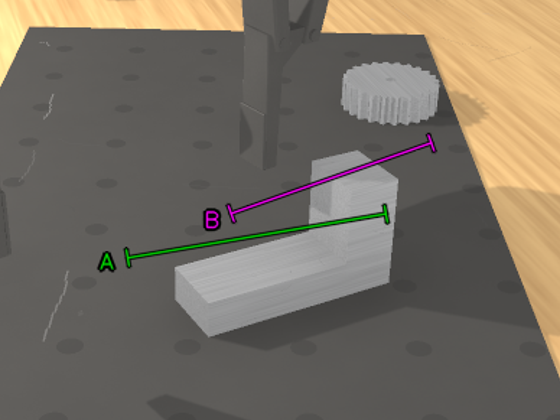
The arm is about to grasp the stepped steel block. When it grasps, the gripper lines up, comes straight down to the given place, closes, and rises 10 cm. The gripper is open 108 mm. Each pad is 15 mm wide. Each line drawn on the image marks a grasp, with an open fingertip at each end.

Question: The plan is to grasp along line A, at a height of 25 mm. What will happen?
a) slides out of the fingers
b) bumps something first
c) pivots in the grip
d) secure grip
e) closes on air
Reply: d
